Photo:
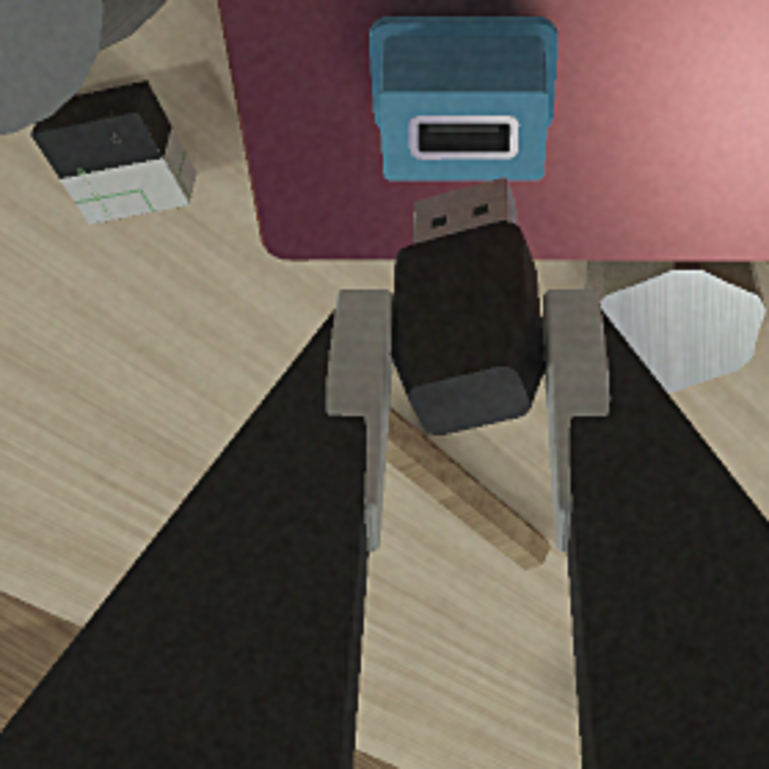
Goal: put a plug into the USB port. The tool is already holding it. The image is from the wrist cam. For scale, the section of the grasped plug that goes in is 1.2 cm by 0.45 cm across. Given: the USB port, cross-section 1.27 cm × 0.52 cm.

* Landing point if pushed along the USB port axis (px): (464, 120)
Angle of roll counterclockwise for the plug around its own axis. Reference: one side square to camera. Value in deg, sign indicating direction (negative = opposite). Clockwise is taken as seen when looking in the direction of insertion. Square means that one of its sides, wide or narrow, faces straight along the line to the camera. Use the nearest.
17.1
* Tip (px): (464, 202)
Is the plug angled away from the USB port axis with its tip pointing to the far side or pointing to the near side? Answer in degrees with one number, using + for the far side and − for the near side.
4.5
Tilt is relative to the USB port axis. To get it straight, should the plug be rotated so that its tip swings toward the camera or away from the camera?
Toward the camera
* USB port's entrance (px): (463, 137)
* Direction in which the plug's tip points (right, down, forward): [-0.02, -0.68, 0.73]
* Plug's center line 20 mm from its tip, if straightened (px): (465, 319)
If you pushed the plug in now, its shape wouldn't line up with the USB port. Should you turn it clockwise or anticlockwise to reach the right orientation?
Turn it clockwise.
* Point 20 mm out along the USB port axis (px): (464, 238)
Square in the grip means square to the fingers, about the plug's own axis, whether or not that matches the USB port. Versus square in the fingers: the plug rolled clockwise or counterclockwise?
Counterclockwise
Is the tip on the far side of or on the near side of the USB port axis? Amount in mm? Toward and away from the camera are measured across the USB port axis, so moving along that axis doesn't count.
2.9 mm to the near side
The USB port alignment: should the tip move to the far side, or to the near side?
Far side
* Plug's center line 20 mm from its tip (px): (467, 309)
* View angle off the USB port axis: 38.1°
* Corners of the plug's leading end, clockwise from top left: (413, 200), (505, 175), (516, 203), (425, 227)
